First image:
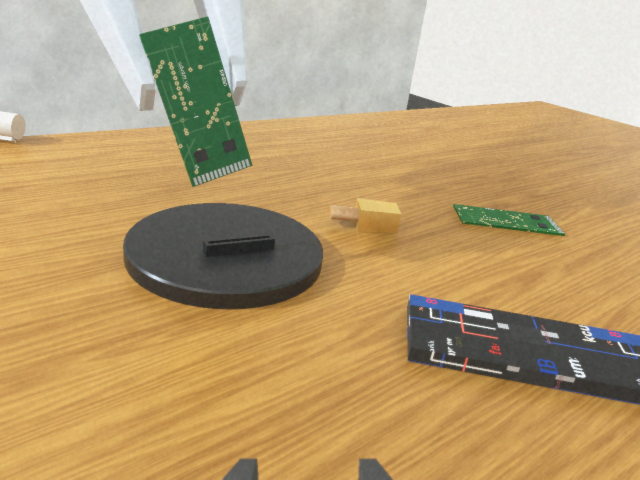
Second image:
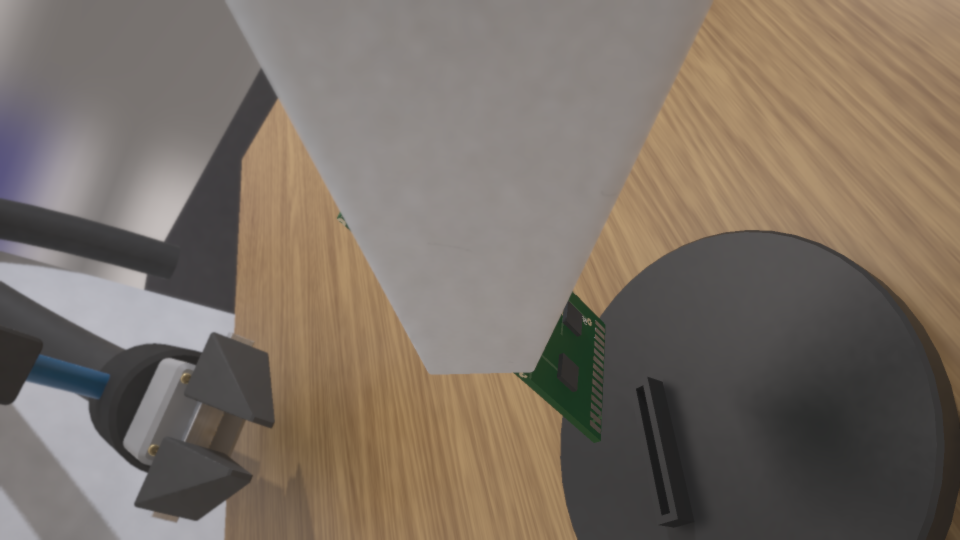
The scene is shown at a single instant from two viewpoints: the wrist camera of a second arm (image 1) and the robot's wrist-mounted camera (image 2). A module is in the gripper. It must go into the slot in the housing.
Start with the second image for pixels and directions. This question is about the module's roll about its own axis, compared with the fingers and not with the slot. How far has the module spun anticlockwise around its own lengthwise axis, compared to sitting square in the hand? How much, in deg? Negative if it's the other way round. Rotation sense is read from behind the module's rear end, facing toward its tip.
-1
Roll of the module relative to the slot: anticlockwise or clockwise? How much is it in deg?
0°
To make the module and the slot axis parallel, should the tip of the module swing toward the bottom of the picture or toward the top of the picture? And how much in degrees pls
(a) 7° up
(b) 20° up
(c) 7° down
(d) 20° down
b
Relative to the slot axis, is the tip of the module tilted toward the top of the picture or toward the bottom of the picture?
down
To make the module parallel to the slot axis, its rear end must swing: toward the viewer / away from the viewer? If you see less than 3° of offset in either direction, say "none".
none
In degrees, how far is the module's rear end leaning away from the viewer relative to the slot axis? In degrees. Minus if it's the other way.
1
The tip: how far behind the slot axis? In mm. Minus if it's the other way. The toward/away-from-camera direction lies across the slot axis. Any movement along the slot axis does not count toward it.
-6
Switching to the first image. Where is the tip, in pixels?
(222, 176)
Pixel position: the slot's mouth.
(239, 239)
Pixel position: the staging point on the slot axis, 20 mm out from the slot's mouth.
(242, 201)
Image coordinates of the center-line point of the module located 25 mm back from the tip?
(206, 124)
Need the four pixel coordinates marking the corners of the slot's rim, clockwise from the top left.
(207, 241), (268, 235), (270, 237), (209, 243)
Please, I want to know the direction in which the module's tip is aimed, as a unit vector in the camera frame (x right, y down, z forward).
[0.23, 0.88, 0.41]
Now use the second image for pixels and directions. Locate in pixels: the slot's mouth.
(651, 447)
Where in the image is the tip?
(600, 380)
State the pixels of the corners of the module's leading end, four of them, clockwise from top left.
(600, 327), (606, 325), (601, 441), (594, 443)
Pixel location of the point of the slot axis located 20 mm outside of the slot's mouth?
(594, 432)
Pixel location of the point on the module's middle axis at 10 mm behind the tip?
(572, 353)
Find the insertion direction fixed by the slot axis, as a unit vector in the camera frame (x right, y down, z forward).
[0.78, 0.30, 0.55]
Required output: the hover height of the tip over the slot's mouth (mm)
28
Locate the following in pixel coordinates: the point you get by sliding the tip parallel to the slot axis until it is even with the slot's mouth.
(684, 406)
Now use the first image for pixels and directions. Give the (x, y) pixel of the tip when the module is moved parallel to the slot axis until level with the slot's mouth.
(220, 230)
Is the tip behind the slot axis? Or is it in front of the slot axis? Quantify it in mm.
9 mm behind
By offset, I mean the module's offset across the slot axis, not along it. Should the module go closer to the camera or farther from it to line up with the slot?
Closer
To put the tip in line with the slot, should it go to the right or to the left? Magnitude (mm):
10 mm right
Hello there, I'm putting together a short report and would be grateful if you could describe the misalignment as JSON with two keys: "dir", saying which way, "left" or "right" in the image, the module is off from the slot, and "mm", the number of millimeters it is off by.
{"dir": "left", "mm": 10}
